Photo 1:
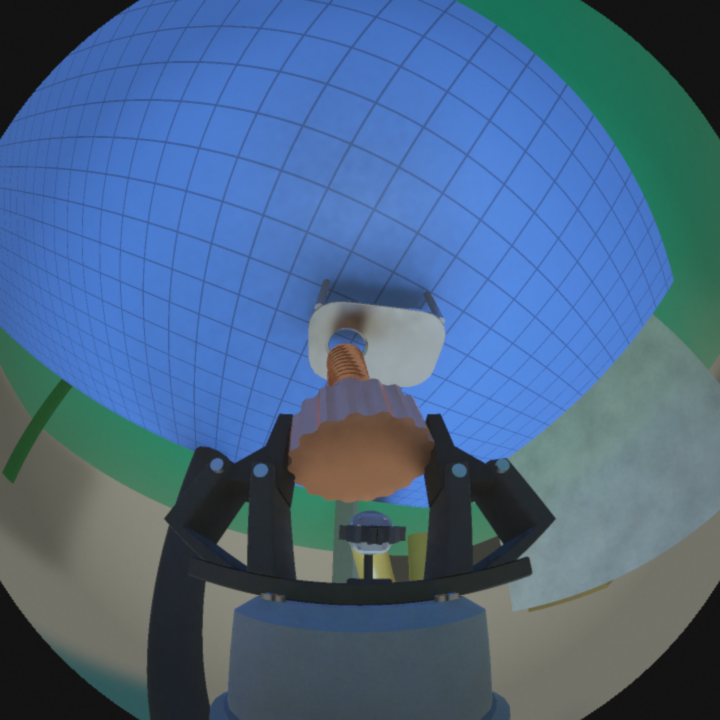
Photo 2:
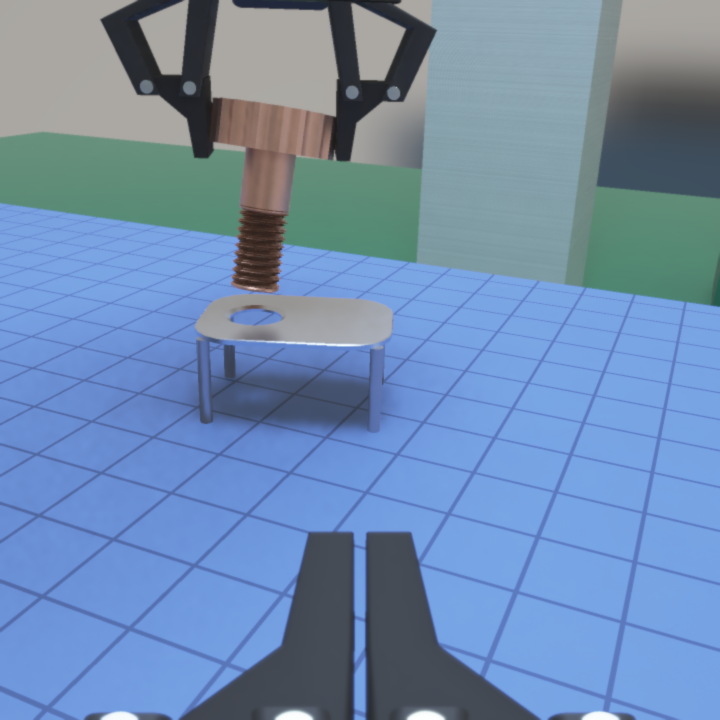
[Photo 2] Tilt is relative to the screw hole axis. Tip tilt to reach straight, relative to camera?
8° away from the camera.

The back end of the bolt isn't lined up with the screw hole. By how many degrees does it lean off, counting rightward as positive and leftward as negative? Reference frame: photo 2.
+8°

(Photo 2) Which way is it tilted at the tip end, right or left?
left
